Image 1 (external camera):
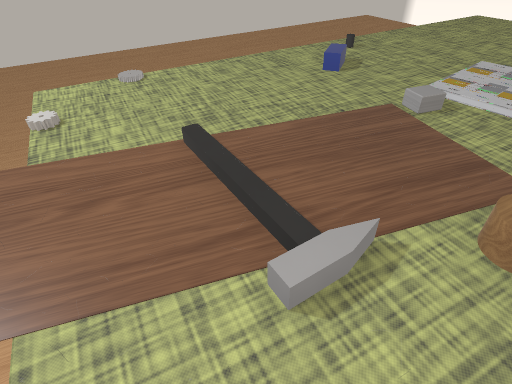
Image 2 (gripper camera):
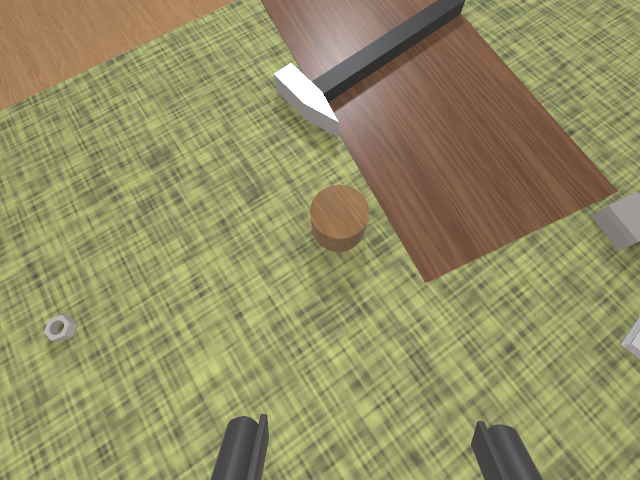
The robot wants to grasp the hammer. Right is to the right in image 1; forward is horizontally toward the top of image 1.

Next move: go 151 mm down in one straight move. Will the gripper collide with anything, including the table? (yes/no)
no
